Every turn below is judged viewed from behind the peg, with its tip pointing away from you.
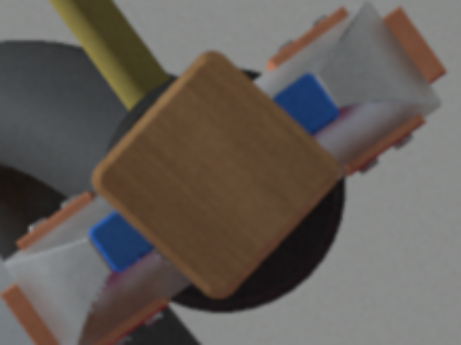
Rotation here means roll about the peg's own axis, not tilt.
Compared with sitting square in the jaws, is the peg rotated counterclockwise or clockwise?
clockwise
